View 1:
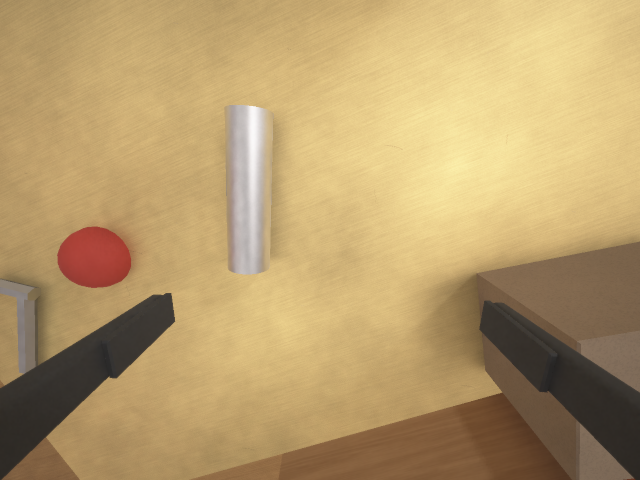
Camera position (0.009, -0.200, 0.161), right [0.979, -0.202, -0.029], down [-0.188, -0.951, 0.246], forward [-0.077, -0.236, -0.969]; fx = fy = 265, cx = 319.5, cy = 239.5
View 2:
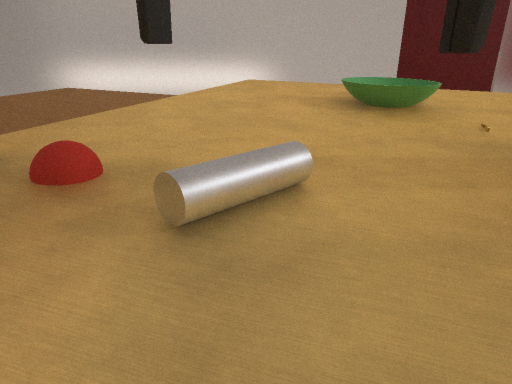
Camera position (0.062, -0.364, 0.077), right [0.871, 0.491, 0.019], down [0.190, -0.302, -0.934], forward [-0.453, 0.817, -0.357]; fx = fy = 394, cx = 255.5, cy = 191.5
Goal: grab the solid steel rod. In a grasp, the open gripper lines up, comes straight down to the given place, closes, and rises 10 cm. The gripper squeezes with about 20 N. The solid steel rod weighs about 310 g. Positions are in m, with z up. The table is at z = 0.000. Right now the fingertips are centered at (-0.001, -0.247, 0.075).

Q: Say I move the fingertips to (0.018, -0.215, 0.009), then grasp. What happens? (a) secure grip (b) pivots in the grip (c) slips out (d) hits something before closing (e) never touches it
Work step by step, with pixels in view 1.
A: Open fingertips: (251, 194) and (445, 197)
Their height above the table: 0.009 m
Way in: a finger hits the solid steel rod at (242, 207).
Answer: d
